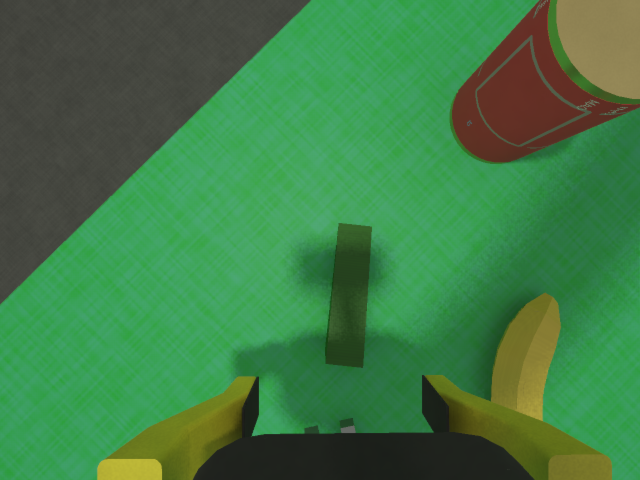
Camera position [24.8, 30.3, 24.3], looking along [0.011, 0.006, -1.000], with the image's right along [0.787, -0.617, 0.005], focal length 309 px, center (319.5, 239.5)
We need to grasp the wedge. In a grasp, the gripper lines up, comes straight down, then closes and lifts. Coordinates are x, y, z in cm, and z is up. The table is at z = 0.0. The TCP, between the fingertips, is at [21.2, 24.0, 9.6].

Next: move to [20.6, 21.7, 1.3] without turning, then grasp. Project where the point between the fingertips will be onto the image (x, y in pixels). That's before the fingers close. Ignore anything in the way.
[345, 370]

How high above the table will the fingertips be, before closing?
1.3 cm

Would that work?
No.
